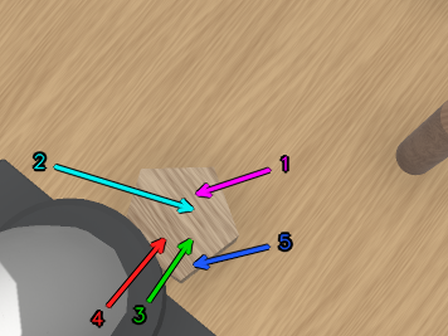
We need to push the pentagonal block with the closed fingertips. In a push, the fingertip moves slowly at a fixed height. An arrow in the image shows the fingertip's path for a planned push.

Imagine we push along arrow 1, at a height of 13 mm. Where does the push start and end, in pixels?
From [268, 170] to [198, 193]

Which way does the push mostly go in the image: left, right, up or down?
left

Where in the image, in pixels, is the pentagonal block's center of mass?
[179, 221]

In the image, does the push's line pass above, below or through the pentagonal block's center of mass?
Above it

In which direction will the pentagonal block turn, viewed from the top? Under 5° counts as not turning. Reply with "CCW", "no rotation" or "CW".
CCW
